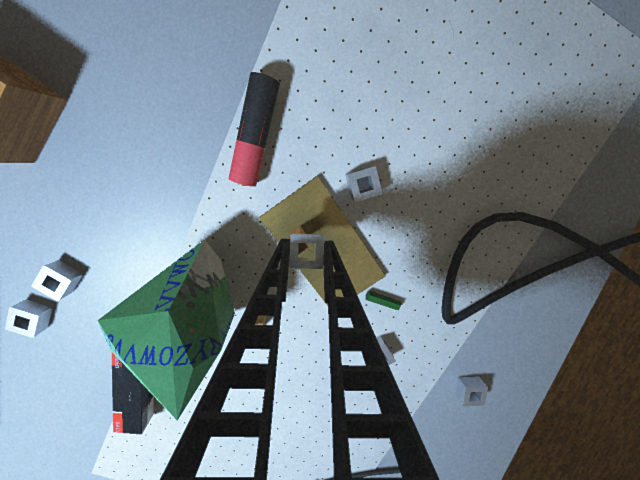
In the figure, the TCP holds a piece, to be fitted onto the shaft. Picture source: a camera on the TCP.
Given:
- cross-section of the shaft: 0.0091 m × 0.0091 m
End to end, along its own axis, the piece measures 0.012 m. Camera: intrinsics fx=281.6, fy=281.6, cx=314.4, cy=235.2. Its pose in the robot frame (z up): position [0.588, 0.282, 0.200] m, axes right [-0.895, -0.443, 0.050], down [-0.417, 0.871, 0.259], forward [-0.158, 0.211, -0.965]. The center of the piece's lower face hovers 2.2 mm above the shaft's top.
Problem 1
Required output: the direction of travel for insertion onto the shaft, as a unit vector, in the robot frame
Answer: [0.00, 0.00, -1.00]
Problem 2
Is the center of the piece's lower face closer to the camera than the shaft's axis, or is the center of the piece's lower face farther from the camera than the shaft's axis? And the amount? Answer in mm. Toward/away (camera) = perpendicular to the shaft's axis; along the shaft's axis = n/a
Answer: Farther, 2 mm
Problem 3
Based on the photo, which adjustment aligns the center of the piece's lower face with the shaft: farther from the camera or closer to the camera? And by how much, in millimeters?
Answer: Closer, 2 mm
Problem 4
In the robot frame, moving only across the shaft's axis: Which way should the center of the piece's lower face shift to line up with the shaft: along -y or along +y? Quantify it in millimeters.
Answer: +y, 1 mm
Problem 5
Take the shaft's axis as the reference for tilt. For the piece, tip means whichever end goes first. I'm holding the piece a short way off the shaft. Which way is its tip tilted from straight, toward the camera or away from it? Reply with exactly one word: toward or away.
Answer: away
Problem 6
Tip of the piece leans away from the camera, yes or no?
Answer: Yes
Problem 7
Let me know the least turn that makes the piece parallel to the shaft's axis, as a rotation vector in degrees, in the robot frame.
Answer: [-12, -5, 0]
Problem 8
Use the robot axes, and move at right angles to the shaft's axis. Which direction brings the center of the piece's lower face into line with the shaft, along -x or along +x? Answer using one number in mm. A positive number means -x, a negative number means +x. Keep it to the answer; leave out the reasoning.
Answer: -5
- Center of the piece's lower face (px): (306, 249)
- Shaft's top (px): (298, 246)
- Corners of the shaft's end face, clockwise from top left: (290, 245), (299, 238), (306, 247), (297, 254)
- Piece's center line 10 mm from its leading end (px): (306, 251)
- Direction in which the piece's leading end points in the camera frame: [-0.06, -0.04, 1.00]
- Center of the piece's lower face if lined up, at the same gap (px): (298, 247)
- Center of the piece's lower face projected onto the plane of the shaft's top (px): (306, 248)
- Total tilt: 13 degrees
